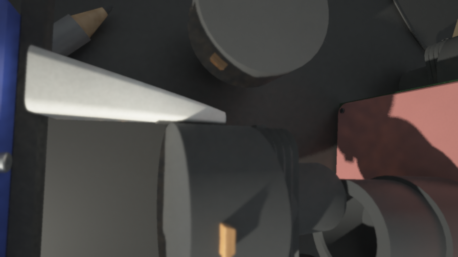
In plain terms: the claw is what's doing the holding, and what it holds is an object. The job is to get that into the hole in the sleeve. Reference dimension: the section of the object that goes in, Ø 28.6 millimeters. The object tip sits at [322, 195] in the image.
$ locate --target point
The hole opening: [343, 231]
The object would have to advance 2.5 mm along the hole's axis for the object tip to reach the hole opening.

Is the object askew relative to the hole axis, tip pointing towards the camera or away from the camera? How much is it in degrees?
away, 5°
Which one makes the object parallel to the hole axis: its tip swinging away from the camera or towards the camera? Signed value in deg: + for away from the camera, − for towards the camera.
-5
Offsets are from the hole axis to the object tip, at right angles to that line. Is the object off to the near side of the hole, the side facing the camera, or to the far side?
far
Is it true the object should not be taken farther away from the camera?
Yes
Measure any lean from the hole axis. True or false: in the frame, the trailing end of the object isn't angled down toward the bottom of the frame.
False
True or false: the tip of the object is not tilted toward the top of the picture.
False
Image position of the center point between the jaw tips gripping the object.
[221, 202]
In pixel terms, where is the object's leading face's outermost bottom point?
[328, 225]
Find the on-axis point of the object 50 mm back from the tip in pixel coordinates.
[215, 205]
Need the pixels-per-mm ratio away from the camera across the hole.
1.8
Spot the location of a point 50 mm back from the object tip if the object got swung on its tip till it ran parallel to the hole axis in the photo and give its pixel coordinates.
[211, 195]
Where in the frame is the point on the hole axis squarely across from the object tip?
[337, 231]
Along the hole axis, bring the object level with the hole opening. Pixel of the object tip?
[327, 195]
